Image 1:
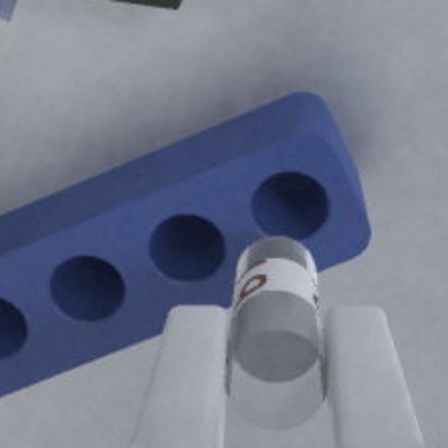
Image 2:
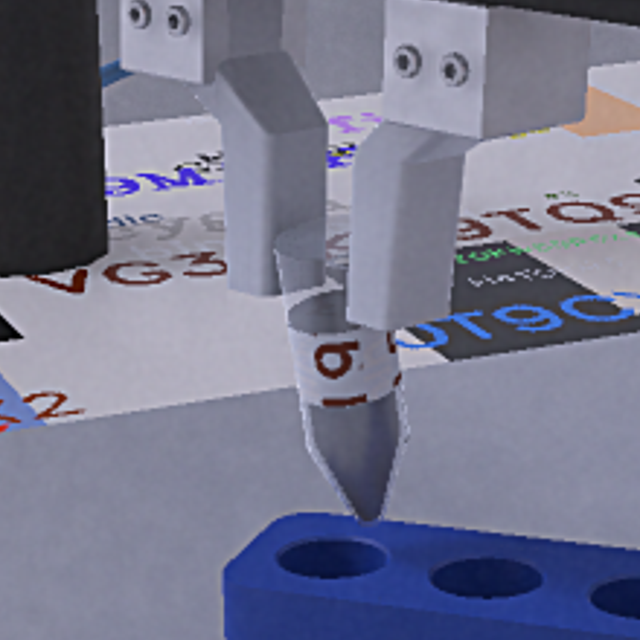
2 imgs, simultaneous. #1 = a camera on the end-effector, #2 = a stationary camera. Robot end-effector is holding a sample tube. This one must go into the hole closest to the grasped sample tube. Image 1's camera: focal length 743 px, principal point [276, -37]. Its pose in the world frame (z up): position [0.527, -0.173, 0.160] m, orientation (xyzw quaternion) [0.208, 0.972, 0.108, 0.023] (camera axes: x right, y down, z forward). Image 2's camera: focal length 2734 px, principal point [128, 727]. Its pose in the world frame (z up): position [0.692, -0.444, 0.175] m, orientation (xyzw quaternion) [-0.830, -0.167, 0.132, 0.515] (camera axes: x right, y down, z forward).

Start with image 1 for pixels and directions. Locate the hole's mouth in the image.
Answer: [289, 208]
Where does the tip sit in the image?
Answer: [276, 244]
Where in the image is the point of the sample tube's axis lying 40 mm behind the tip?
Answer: [276, 359]
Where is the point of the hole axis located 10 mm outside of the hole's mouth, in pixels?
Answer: [290, 236]
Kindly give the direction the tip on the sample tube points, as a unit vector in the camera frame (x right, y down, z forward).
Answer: [0.00, -0.04, 1.00]
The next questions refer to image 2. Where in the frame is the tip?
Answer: [370, 520]
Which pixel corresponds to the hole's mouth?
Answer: [332, 556]
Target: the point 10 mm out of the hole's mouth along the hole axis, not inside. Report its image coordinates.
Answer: [331, 492]
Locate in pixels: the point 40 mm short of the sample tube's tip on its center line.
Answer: [332, 271]
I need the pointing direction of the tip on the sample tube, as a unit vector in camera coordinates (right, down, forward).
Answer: [0.18, 0.83, 0.53]
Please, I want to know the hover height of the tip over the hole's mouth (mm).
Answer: 4.9 mm
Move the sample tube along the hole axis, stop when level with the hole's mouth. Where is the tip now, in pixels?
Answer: [370, 551]
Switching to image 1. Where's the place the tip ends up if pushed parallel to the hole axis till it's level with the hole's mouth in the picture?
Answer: [276, 230]
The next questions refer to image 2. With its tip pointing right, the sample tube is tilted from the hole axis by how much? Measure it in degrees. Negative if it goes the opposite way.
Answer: 7.2
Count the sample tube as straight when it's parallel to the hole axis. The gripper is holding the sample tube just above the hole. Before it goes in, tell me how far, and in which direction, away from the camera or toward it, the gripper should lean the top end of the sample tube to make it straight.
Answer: 7.2 degrees, away from the camera
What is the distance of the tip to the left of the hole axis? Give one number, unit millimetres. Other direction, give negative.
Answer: -5.6
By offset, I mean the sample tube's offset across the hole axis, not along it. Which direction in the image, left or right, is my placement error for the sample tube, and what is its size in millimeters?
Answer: Right, 5.6 mm
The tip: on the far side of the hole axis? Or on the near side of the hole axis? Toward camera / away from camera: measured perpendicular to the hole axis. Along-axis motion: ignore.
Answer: far side
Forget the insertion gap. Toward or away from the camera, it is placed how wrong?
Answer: Too far away from the camera
